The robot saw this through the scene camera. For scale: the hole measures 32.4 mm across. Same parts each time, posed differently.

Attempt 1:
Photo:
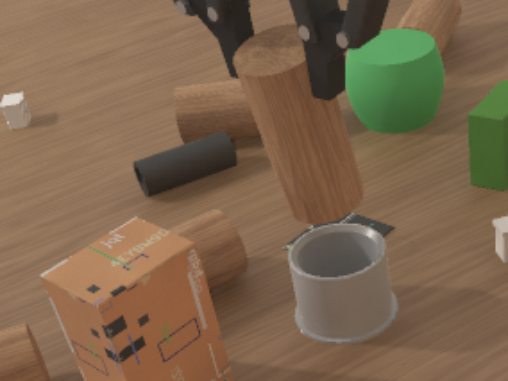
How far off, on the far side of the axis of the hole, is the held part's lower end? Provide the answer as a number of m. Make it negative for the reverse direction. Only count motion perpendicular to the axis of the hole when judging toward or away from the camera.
0.0071
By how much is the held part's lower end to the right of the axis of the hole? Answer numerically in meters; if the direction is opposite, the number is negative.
-0.0010
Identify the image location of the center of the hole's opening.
(336,249)
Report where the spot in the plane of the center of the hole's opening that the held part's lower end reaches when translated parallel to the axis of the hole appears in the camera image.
(332,240)

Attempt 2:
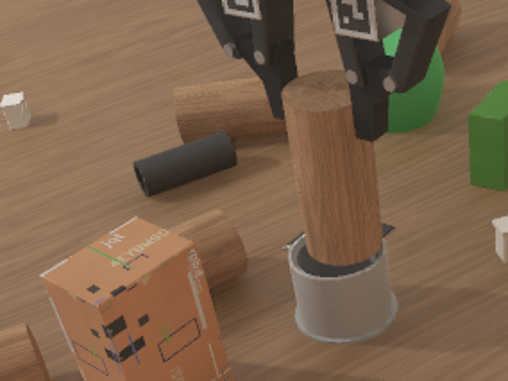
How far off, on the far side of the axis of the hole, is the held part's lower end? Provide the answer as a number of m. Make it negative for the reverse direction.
0.0004
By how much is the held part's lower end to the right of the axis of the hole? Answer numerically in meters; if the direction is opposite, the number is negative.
0.0035
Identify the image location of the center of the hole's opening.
(336,249)
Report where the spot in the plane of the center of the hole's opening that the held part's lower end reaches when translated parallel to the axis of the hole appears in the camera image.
(345,248)

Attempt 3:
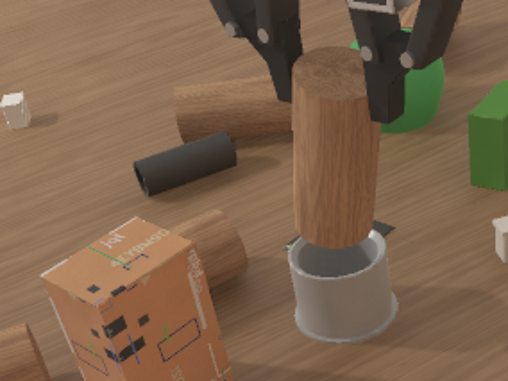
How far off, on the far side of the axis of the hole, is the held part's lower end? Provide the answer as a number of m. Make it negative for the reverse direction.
-0.0044
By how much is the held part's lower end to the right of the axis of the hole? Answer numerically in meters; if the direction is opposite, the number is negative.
0.0005
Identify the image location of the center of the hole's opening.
(336,249)
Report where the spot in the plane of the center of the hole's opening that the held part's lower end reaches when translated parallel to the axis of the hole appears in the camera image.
(339,255)

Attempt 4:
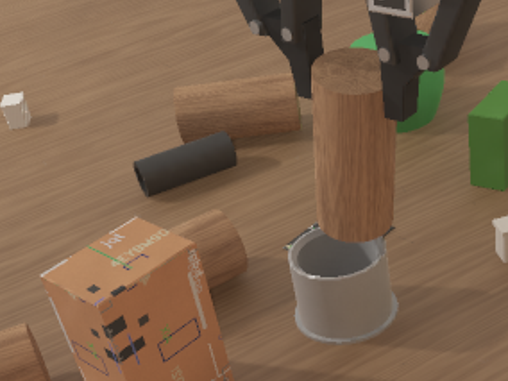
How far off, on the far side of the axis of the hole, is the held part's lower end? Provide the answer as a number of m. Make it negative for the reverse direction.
0.0078
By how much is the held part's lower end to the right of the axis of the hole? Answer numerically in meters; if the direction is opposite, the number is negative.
0.0089
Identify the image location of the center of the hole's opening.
(336,249)
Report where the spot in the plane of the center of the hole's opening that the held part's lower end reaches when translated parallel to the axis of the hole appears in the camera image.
(357,235)

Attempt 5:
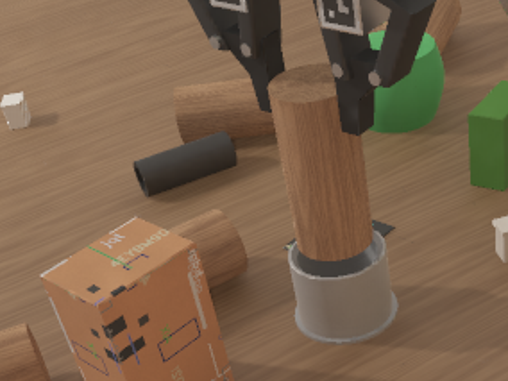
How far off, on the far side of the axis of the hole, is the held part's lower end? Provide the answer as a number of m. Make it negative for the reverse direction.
0.0000
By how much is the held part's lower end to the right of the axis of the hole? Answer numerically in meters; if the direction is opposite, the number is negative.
0.0000
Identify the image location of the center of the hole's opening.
(336,249)
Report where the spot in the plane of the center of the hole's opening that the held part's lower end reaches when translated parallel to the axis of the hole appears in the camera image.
(336,249)

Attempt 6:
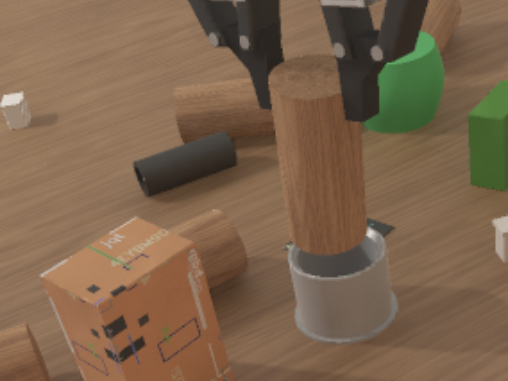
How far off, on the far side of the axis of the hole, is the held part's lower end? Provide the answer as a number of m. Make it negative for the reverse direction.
-0.0023
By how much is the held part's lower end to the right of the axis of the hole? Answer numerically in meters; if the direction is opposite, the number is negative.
-0.0021
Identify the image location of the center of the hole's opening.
(336,249)
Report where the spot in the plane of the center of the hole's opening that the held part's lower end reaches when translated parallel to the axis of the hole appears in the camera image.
(332,254)

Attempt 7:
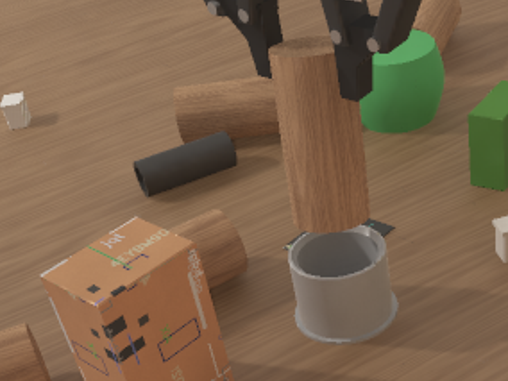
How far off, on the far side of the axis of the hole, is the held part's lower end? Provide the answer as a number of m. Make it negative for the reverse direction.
0.0027
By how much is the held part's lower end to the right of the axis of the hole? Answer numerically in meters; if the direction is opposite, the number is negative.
0.0000
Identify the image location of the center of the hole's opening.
(336,249)
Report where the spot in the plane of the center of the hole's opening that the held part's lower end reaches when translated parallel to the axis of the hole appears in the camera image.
(336,246)

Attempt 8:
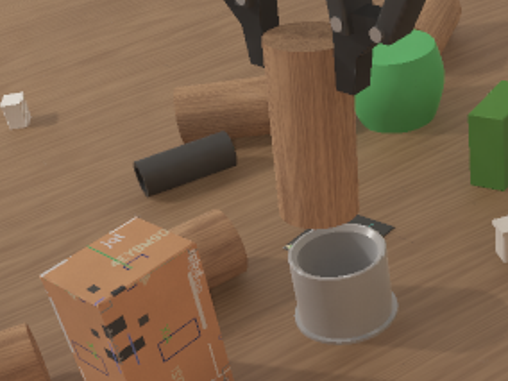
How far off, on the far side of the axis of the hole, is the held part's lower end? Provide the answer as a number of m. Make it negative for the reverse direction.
-0.0047
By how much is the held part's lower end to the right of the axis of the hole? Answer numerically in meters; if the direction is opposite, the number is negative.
-0.0042
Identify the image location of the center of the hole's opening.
(336,249)
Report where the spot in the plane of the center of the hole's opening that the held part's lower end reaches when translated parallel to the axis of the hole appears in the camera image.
(327,258)
